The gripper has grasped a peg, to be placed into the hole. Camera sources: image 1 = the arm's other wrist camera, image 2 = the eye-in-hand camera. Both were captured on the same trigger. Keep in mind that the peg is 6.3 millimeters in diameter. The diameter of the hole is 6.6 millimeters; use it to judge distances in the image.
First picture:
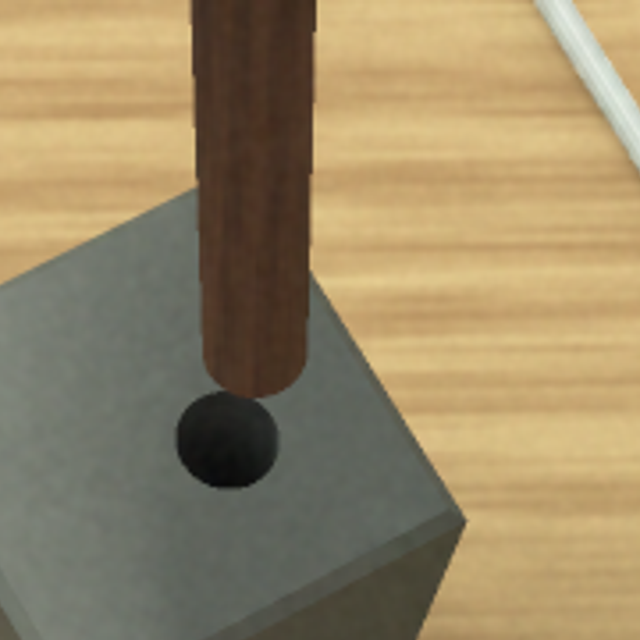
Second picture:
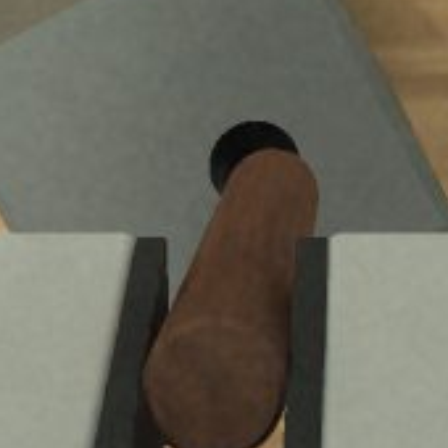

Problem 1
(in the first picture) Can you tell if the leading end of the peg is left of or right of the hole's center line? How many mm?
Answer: right, 0.5 mm

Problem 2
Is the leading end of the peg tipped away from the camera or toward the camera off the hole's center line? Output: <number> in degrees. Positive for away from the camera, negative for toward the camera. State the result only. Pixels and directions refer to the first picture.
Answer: -5
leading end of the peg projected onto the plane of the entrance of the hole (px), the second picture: [264, 156]
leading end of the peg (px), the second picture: [272, 194]
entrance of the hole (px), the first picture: [227, 440]

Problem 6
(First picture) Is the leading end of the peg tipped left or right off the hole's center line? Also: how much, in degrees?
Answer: right, 7°

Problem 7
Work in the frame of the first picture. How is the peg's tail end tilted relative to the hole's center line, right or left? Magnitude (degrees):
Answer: left, 7°
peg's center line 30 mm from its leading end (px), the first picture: [253, 39]
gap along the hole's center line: 10.9 mm

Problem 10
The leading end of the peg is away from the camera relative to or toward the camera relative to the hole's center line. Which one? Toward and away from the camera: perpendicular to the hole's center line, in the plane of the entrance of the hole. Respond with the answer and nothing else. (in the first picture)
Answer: away

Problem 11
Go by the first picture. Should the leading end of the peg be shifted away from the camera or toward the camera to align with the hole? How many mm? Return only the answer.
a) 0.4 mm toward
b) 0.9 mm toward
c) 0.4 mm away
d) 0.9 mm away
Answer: b
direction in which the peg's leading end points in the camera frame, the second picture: [0.00, 0.03, 1.00]
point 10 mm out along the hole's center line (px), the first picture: [242, 372]
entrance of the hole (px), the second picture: [254, 165]
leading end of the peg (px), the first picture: [255, 355]
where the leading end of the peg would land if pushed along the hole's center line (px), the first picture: [238, 429]

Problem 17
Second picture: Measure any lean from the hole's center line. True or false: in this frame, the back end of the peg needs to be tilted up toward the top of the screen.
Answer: False

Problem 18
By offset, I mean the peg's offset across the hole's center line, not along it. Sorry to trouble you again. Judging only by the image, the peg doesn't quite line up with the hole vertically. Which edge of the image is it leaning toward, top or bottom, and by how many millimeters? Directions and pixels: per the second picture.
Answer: Top, 0.7 mm
